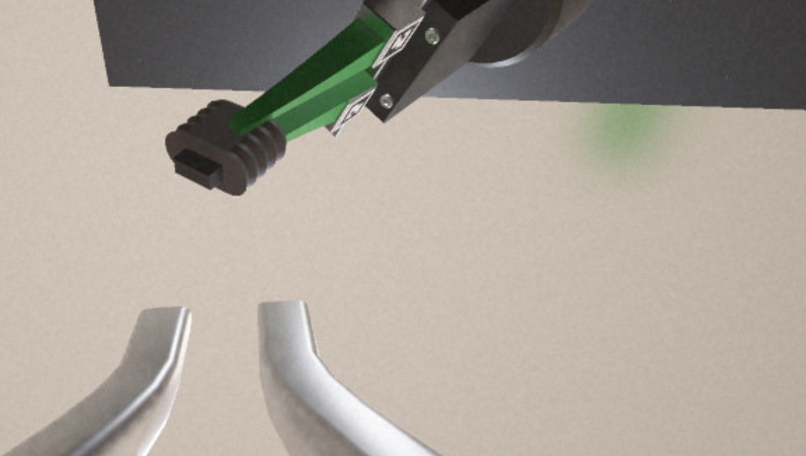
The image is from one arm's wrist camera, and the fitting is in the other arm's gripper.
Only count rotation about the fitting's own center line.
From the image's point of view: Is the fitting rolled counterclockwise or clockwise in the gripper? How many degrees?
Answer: counterclockwise, 22.9°
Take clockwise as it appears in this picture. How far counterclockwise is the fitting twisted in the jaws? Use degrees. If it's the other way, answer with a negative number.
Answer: 22.9
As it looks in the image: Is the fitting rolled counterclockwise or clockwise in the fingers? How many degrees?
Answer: counterclockwise, 22.9°
